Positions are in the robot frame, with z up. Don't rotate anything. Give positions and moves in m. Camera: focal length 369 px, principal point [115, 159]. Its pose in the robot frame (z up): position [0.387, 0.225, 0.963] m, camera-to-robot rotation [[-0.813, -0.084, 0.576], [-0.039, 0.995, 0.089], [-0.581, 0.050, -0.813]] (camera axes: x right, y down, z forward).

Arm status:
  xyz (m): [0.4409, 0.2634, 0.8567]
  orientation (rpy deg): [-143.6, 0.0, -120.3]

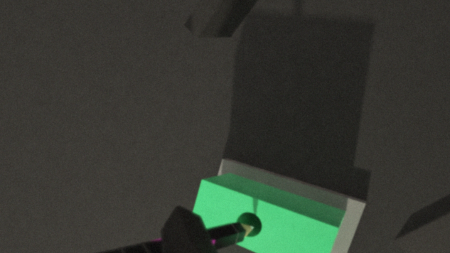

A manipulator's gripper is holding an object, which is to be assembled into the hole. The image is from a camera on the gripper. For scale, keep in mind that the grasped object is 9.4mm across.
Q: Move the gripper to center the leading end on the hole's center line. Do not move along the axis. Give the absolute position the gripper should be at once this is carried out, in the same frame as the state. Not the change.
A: [0.4433, 0.2630, 0.8567]
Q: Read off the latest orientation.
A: [-143.6, 0.0, -120.3]
